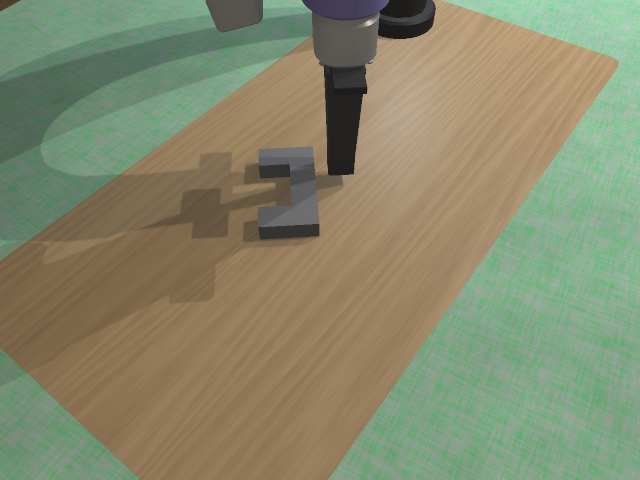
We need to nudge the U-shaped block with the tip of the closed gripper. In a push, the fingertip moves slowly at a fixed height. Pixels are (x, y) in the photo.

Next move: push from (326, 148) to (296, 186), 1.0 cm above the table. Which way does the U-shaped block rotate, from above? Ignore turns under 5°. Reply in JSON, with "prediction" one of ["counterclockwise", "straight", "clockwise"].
{"prediction": "counterclockwise"}
